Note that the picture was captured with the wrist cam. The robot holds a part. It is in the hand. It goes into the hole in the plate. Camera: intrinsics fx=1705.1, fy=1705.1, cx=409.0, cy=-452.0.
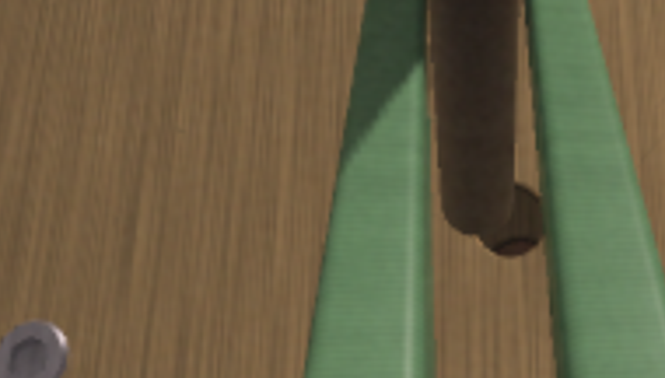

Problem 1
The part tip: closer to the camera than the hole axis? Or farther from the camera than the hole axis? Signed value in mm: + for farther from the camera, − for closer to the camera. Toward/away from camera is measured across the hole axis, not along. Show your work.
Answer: Bottom at [477, 199], hole at [509, 219]
Gap along the axis ≈ 12.1 mm
Pushed straight in, it lands at [489, 249]
Its miss has a component of 24.6 px closer to the camera
Scale that way ≈ 12.41 px/mm
Offset = 24.6 / 12.41 = 2.0 mm
So: -2.0
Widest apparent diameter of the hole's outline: 73 px
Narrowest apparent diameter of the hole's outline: 71 px
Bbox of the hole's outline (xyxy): [473, 183, 545, 255]
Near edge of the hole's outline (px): [517, 255]
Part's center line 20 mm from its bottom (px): [475, 96]
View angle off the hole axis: 18 degrees
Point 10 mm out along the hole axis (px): [500, 177]
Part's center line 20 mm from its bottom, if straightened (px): [452, 99]
